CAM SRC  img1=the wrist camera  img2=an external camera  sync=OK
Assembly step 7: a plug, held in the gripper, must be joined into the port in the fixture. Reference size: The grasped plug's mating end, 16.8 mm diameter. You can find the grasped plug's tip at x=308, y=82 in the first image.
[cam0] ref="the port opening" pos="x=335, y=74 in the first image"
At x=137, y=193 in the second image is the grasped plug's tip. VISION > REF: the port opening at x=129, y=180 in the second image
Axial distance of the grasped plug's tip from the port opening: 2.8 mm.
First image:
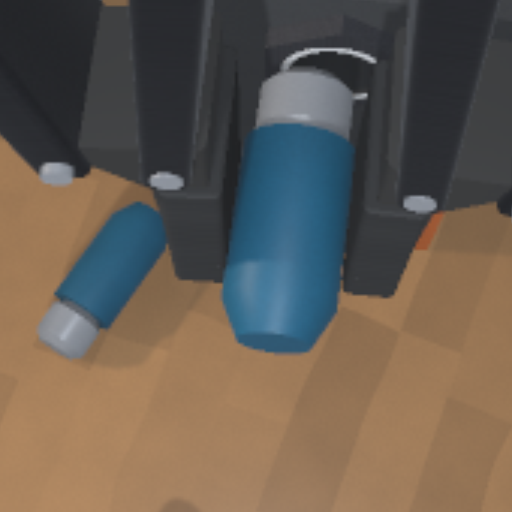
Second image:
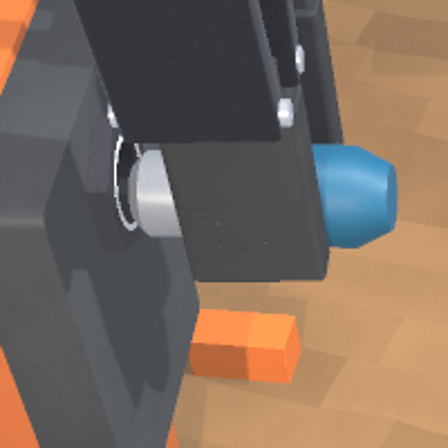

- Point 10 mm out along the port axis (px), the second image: x=178, y=180
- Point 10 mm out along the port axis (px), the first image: x=331, y=120
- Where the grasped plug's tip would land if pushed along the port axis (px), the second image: x=123, y=193
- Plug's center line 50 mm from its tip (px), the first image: x=274, y=335
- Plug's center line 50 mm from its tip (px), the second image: x=385, y=197
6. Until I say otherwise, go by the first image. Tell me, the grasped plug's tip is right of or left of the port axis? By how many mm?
Left, 4.7 mm
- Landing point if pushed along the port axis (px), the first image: x=310, y=70
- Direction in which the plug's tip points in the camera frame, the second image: [-1.00, -0.03, 0.08]
